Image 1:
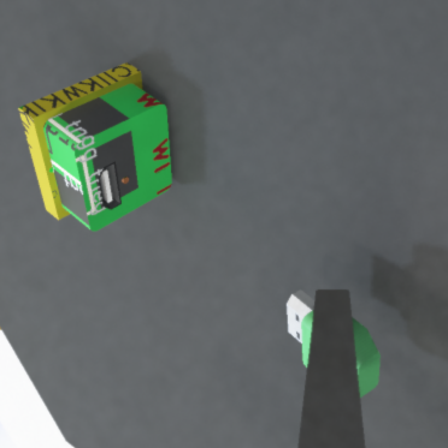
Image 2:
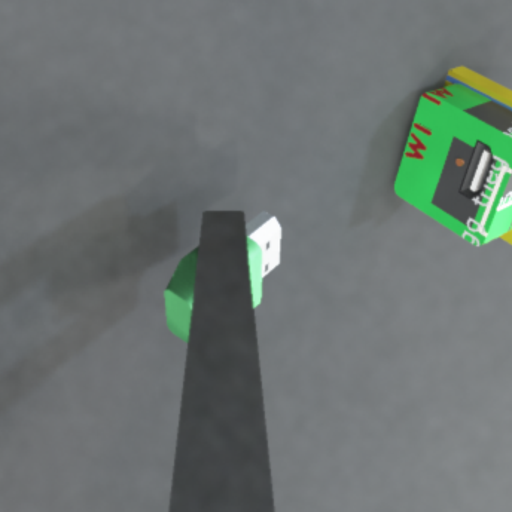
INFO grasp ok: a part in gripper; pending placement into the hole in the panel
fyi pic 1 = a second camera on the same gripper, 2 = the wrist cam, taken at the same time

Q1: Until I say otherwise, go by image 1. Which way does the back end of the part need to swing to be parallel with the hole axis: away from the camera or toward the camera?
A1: Away

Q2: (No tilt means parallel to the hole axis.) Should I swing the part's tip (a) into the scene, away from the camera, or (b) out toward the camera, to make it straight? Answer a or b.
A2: b

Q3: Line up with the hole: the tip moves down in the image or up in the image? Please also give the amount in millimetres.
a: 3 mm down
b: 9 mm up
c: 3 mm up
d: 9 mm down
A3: a

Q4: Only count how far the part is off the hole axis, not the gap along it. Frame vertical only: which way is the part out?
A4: Toward the top

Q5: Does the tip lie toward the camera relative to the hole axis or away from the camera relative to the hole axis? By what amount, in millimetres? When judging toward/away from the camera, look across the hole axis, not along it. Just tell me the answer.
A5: Away, 3 mm
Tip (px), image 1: x=294, y=313
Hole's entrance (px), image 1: x=109, y=188
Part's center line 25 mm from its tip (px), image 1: x=361, y=369
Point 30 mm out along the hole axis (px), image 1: x=183, y=244
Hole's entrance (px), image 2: x=477, y=172
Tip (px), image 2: x=271, y=240
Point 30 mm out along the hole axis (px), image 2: x=399, y=204
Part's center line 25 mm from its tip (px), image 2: x=188, y=310
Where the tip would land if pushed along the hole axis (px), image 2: x=464, y=162
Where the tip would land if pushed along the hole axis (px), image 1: x=121, y=182
